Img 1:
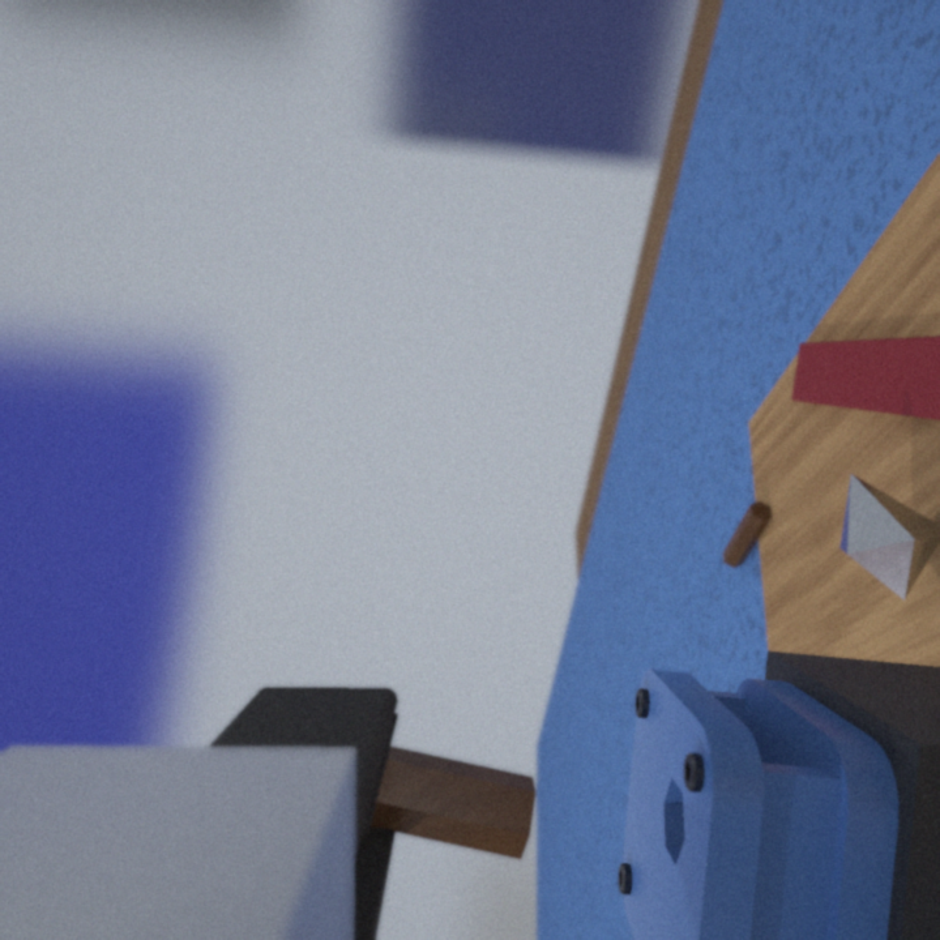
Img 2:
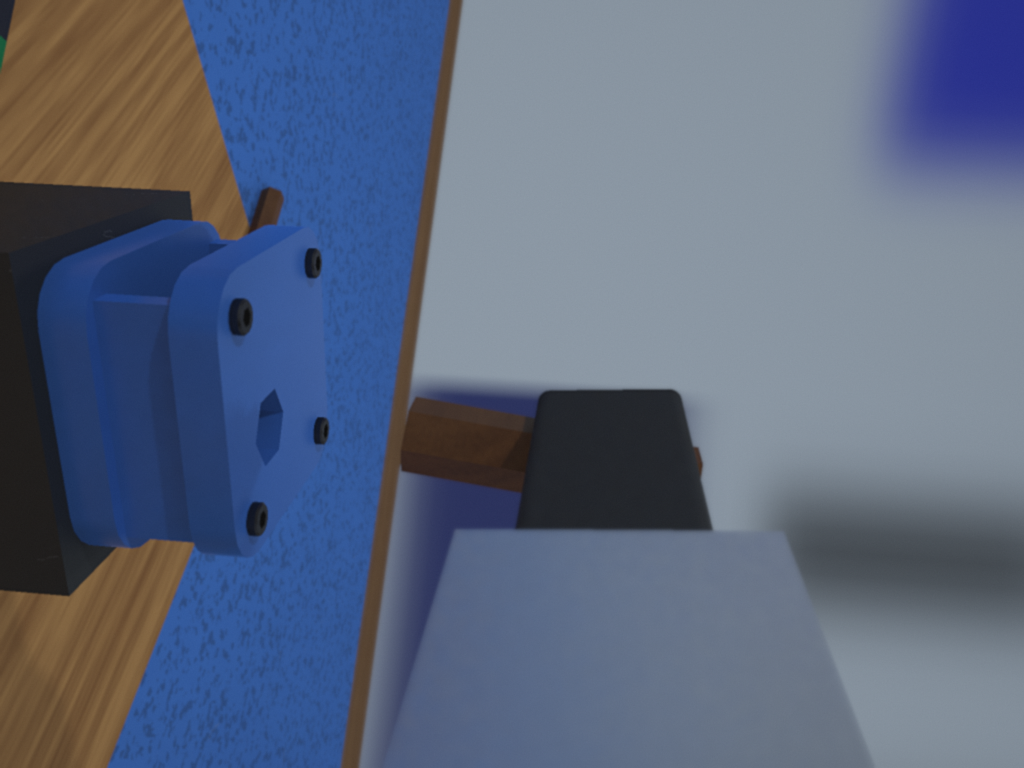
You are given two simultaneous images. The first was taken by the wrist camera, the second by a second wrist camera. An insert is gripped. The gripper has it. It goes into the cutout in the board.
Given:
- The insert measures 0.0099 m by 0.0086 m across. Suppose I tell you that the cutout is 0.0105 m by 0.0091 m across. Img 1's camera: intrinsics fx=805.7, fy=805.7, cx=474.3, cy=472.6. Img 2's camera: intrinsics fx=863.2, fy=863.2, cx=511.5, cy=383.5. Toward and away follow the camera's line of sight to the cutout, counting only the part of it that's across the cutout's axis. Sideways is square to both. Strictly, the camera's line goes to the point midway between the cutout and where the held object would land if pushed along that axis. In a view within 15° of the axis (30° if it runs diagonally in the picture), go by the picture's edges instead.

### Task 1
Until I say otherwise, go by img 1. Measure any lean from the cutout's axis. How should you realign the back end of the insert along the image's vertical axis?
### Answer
Tilt it down
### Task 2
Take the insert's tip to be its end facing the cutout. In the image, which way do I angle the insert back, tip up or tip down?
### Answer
Tip up
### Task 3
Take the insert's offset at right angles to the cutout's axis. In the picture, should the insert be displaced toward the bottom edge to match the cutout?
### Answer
No
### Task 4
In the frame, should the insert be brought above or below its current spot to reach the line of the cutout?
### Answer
Above
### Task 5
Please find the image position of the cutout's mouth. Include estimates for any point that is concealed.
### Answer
[673, 820]
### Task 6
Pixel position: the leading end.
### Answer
[527, 817]
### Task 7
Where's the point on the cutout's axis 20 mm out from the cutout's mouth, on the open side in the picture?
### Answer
[518, 806]
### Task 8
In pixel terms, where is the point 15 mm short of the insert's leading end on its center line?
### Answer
[411, 792]
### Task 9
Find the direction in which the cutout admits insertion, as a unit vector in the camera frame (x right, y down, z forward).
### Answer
[1.00, 0.10, 0.01]
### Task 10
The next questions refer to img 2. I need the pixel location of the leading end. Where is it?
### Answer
[408, 433]
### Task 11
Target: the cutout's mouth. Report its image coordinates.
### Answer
[270, 427]
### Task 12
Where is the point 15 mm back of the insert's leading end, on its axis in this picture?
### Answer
[521, 454]
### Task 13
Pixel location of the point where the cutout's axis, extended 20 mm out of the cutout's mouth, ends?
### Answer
[418, 437]
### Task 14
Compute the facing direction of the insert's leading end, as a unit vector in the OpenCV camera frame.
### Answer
[-0.98, -0.18, 0.02]
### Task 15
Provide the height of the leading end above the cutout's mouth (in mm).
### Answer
18.8 mm
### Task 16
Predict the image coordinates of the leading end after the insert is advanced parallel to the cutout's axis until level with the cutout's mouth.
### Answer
[267, 423]
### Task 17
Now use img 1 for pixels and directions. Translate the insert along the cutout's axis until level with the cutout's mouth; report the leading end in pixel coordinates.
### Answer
[674, 830]
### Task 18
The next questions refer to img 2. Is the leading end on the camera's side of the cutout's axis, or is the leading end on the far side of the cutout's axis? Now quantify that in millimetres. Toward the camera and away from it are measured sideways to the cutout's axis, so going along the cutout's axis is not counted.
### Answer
Camera's side, 1.2 mm
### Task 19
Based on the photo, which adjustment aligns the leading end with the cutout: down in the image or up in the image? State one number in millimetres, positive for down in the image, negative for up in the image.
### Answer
0.4
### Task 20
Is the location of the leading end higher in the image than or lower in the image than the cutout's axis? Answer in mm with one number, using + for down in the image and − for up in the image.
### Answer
-0.4
